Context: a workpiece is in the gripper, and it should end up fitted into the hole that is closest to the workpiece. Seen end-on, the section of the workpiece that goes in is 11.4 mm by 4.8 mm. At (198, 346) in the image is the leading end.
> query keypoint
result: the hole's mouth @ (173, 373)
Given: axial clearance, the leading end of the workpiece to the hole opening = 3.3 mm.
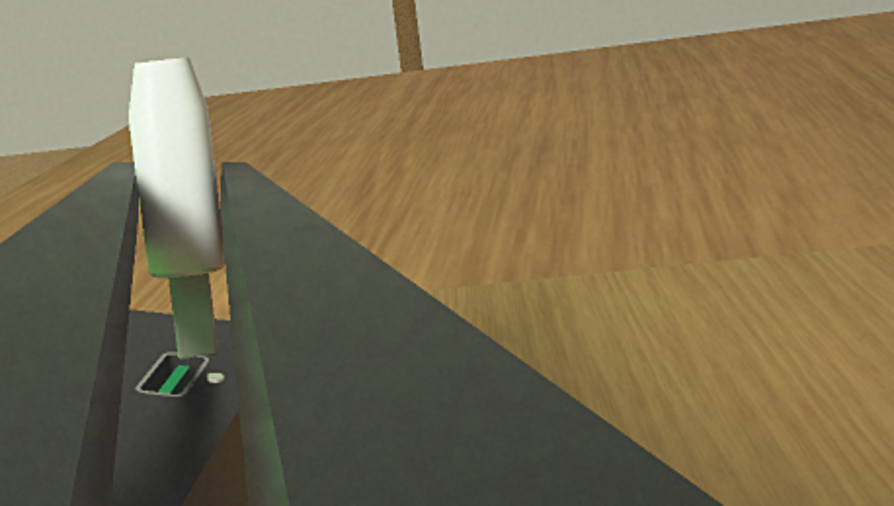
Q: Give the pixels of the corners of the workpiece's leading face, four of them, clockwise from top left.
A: (179, 337), (216, 333), (218, 355), (178, 359)
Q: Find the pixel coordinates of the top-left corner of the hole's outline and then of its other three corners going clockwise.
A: (167, 353), (206, 358), (179, 395), (138, 390)
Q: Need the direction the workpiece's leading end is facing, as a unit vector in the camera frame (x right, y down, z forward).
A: [0.12, 0.98, 0.12]
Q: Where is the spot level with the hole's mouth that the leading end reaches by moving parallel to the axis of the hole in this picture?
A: (198, 370)
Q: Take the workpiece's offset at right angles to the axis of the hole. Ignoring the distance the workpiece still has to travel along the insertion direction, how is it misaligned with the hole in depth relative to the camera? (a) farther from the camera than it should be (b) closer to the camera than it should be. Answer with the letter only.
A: a
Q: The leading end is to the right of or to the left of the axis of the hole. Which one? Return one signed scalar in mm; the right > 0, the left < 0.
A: +3.1
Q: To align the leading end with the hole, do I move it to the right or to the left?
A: Left
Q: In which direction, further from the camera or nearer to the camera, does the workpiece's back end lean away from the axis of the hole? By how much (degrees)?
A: 8.7 deg further
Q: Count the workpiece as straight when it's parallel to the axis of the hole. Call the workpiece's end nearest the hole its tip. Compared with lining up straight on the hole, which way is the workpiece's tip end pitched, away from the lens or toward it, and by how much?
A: Toward the lens, 8.7°
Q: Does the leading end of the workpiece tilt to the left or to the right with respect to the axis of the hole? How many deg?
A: 7.1 deg right
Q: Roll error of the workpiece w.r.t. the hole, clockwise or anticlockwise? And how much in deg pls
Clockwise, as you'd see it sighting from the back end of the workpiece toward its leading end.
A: 17.0 deg anticlockwise
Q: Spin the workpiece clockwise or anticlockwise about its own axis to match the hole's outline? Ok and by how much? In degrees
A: 17.0 deg clockwise
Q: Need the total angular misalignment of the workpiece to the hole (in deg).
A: 11.2
